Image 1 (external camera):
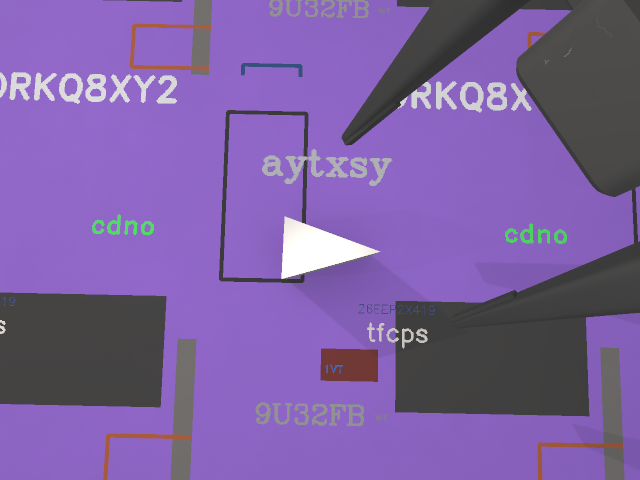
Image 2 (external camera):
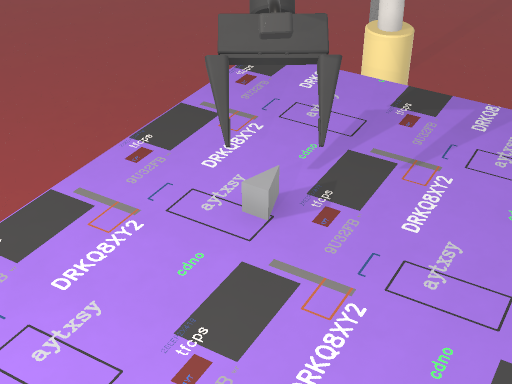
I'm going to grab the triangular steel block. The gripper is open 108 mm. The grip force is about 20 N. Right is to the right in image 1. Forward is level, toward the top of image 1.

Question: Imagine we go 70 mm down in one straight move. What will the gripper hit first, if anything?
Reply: The table
